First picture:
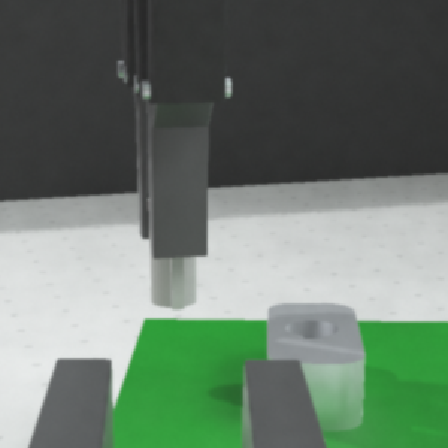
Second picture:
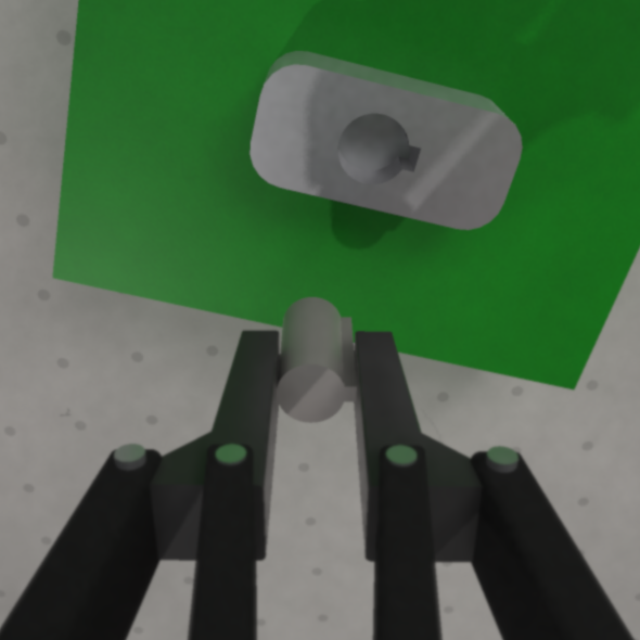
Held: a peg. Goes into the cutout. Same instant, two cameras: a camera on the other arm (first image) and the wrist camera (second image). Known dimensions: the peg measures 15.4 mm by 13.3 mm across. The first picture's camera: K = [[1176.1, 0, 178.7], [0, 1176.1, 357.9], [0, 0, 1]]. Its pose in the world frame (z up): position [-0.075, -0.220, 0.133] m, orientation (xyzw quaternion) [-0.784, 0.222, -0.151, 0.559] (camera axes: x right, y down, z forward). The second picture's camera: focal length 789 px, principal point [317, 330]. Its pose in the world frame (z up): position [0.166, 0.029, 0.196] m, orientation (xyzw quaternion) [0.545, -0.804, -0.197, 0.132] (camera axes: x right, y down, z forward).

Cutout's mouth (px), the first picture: [312, 328]
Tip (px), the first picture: [173, 301]
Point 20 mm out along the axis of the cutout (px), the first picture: [314, 260]
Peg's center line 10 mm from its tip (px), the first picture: [173, 267]
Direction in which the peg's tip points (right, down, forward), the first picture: [0.01, 0.94, 0.33]
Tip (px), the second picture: [312, 323]
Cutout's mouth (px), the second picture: [373, 149]
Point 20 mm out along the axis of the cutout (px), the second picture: [380, 177]
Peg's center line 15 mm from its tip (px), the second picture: [311, 356]
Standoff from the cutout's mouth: 7 mm
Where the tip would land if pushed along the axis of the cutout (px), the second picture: [312, 310]
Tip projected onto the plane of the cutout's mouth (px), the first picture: [173, 322]

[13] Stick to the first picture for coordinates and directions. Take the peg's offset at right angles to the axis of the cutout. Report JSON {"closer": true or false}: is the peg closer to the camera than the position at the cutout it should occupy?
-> {"closer": false}

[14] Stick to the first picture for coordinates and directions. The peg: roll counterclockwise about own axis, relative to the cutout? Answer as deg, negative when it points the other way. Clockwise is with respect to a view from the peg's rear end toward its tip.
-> 13
